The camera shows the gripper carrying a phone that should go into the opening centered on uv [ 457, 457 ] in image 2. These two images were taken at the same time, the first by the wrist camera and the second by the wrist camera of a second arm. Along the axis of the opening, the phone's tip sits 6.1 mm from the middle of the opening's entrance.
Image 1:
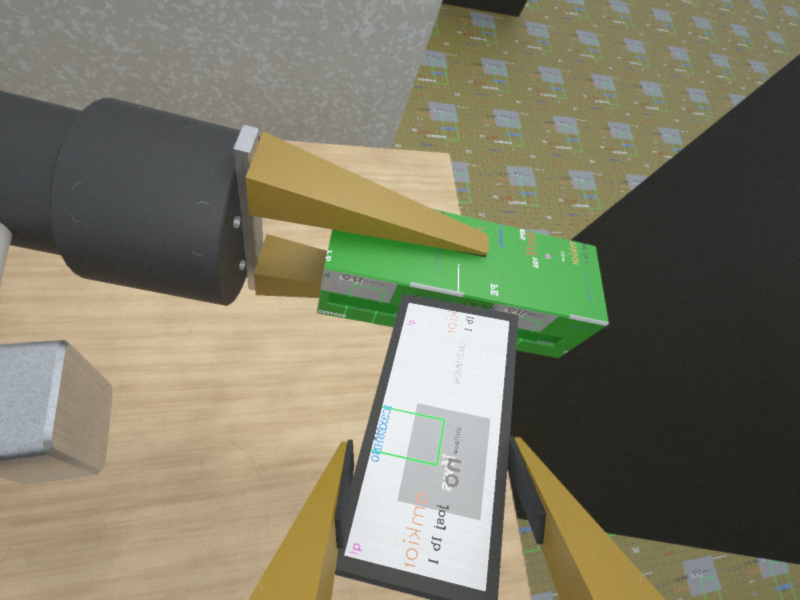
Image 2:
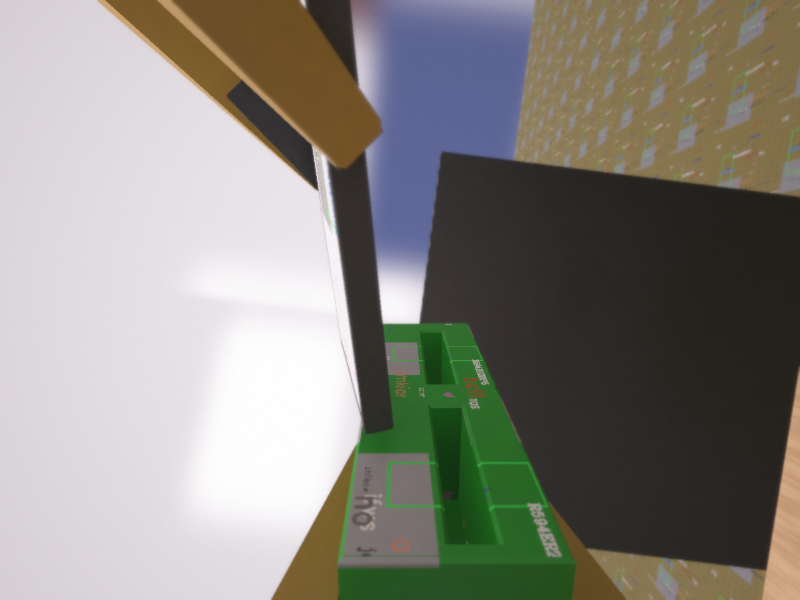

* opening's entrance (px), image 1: (382, 309)
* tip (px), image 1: (458, 307)
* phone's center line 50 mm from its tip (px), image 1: (440, 417)
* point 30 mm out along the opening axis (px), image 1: (375, 368)
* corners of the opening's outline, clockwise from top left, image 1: (329, 293), (437, 314), (431, 323), (327, 303)
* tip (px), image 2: (363, 381)
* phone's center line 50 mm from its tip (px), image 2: (342, 217)
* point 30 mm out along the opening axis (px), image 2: (461, 341)
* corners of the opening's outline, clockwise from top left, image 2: (431, 405), (462, 405), (498, 540), (449, 540)
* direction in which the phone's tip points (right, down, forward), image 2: [0.07, 0.91, 0.41]
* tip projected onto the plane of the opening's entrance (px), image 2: (363, 399)
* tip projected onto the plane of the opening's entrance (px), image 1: (459, 295)

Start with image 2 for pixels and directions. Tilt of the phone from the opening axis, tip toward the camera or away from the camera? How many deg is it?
away, 9°

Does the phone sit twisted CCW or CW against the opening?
It sits twisted 14° CCW.

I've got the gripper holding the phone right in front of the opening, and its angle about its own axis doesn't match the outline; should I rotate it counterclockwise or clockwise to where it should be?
Rotate it 14° clockwise.

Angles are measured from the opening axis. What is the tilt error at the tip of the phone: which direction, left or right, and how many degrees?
Right, 4°

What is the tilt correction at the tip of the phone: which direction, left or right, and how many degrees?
Left, 4°

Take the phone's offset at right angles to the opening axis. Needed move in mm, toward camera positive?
29 mm

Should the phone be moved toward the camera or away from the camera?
toward the camera

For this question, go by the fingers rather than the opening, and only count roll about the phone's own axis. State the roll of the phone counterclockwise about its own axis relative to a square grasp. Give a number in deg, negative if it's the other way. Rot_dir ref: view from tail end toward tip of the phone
-1

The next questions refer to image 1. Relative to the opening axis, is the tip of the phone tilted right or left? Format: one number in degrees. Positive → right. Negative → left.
8

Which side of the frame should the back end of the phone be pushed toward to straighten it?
Right
